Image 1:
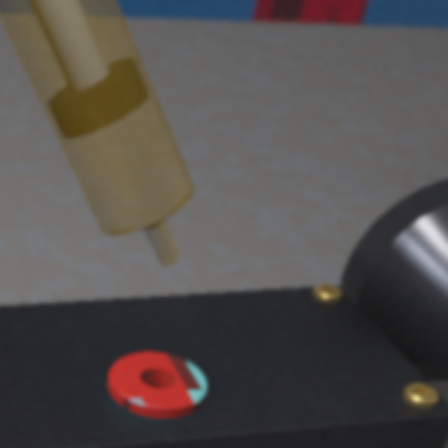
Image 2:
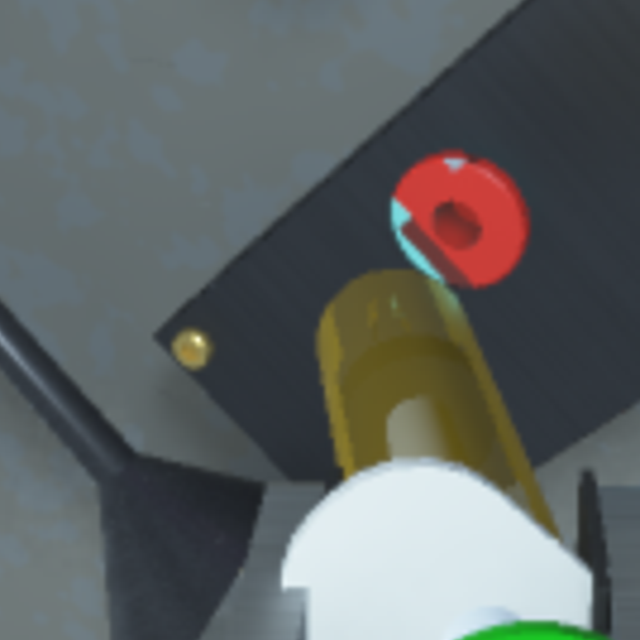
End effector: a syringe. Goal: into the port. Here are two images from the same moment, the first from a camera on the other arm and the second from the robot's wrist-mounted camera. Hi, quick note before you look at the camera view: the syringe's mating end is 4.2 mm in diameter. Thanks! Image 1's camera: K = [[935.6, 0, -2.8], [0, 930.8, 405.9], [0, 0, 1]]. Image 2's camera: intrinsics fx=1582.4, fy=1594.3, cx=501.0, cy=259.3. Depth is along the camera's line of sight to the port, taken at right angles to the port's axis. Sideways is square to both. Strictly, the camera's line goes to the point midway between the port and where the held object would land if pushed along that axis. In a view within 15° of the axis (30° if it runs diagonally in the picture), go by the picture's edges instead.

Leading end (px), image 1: (171, 262)
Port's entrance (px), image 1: (158, 378)
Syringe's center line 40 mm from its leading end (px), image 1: (77, 52)
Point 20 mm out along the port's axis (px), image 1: (174, 290)
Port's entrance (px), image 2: (456, 225)
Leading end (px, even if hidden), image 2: (383, 306)
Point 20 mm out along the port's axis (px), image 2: (399, 295)
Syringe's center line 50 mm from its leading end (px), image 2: (441, 499)
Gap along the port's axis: 26.5 mm
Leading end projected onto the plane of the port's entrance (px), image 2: (460, 211)
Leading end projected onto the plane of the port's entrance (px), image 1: (150, 382)
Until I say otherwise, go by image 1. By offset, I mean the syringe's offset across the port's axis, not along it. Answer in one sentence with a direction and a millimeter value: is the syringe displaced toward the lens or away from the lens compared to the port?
It is displaced 1.8 mm toward the lens.
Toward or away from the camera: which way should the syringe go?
Away from the camera
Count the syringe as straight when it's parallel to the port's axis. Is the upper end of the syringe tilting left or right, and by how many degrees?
Left, 31 degrees
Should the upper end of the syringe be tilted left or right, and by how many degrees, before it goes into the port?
Right, 31 degrees
